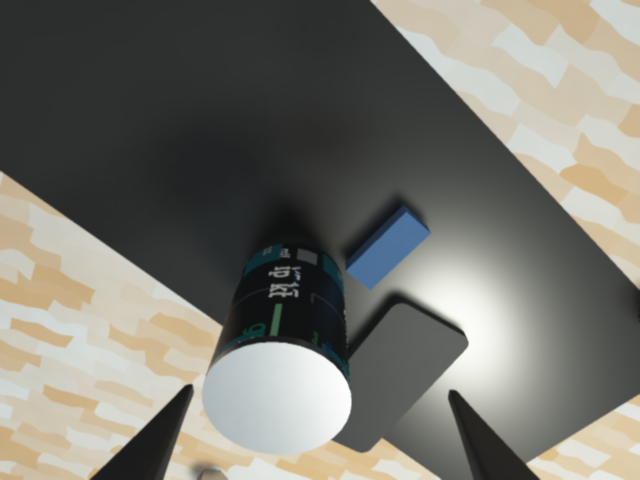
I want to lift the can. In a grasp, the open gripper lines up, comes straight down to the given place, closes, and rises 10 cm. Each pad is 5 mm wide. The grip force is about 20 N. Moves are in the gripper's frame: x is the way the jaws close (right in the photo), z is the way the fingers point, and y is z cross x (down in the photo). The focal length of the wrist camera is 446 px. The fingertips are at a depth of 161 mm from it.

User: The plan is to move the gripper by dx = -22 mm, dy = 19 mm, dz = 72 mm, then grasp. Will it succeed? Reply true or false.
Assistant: false

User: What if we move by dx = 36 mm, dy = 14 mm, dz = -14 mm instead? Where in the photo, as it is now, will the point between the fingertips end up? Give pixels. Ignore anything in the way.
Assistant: (424, 454)

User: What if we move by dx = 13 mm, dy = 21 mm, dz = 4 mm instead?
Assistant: (353, 427)
